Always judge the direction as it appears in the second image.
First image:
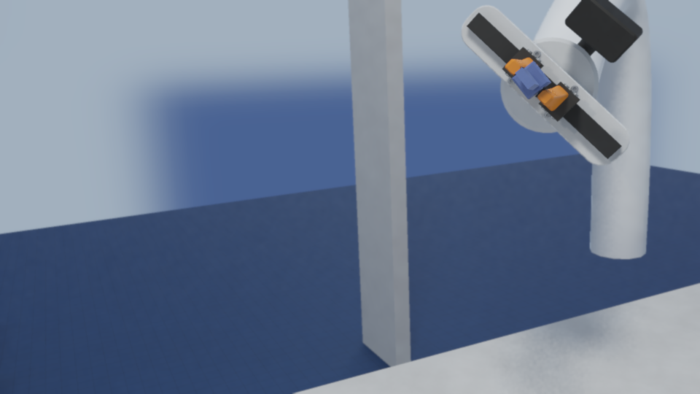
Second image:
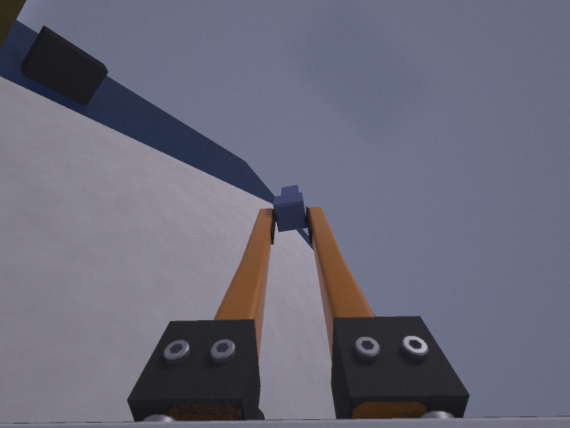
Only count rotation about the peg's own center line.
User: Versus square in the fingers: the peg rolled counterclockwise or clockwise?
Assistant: counterclockwise
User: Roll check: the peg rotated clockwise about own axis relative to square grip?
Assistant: no
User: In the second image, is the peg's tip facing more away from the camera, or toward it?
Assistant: away
